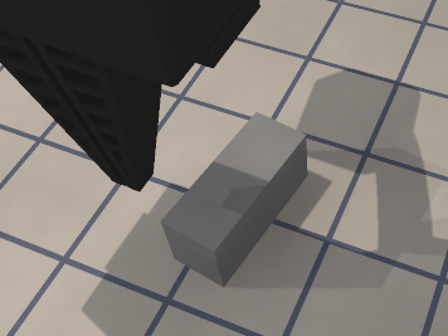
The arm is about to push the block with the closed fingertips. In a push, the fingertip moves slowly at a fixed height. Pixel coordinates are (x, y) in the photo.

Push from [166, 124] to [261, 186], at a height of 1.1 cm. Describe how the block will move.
It slides, and turns clockwise by about 35° (seen from above).
